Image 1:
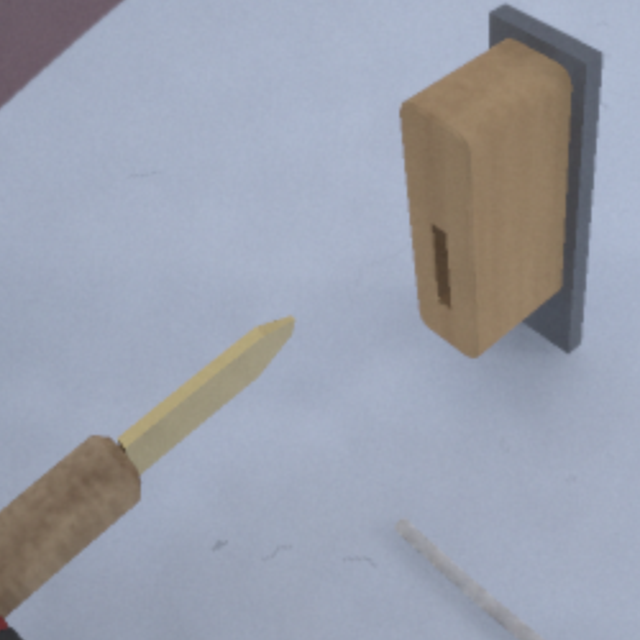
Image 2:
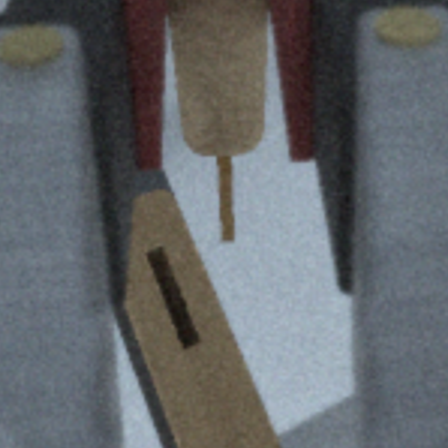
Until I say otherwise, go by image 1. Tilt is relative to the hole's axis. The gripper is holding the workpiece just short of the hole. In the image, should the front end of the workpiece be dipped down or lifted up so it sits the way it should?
down
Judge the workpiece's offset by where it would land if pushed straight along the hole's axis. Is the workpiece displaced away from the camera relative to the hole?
Yes
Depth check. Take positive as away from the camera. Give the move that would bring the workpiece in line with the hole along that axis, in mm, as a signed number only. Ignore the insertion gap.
-10.2
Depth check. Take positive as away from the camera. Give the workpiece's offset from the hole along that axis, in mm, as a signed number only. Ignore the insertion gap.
+10.2
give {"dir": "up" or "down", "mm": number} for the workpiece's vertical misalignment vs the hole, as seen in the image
{"dir": "up", "mm": 7.5}
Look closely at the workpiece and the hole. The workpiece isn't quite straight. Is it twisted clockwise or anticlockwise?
clockwise
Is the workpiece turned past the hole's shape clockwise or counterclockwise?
clockwise
